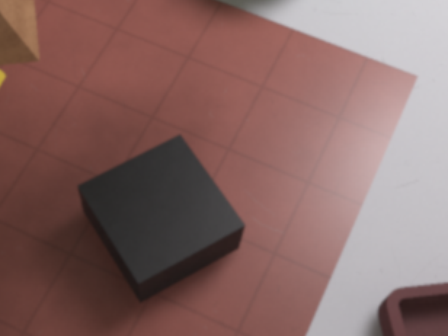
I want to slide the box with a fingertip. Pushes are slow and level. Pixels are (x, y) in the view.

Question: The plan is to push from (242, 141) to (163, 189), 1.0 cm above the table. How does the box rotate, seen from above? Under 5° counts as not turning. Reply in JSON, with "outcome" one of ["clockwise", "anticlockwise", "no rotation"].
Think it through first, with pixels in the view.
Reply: In the view, it goes mostly left.
The center of mass is at (160, 218).
The push's line passes above the center of mass.
Pushing left, above the center of mass, turns it counterclockwise.
Answer: {"outcome": "anticlockwise"}
